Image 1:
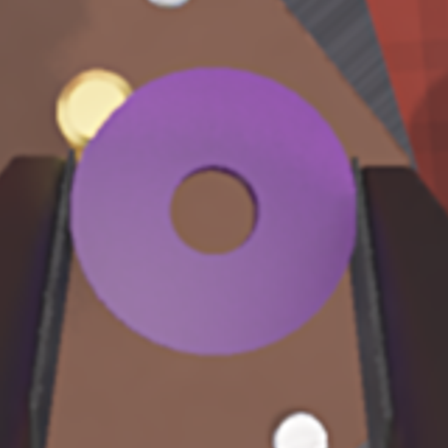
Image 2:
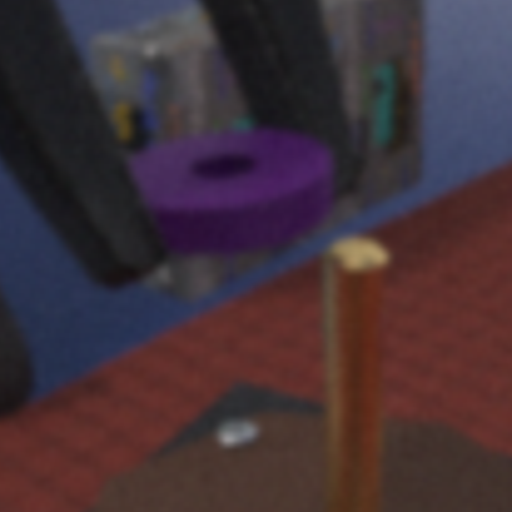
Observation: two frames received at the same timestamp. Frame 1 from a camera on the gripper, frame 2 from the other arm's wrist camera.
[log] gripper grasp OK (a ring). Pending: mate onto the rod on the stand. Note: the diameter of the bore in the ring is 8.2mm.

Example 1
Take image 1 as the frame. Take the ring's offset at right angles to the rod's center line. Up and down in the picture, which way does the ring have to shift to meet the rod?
Up
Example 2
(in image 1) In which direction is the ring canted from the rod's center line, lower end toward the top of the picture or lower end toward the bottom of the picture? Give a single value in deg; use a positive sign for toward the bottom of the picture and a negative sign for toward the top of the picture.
-2
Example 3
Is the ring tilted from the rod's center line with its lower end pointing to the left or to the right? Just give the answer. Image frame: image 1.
left
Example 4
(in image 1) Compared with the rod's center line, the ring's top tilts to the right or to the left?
right
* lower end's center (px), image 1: x=210, y=214
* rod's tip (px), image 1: x=96, y=108
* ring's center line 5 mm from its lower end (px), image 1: x=213, y=211
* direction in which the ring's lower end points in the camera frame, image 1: [-0.03, 0.09, 1.00]
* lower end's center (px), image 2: x=228, y=211
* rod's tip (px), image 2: x=354, y=248
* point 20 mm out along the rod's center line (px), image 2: x=354, y=96
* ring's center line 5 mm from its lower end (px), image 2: x=224, y=174
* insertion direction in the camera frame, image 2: [0.01, 0.83, 0.55]
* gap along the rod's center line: 5.4 mm
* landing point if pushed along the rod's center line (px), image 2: x=230, y=251
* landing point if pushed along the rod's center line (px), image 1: x=209, y=219
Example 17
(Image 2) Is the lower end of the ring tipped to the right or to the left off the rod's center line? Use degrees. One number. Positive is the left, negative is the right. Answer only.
-3
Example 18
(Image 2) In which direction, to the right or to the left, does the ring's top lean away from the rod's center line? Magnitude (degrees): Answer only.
3 degrees left
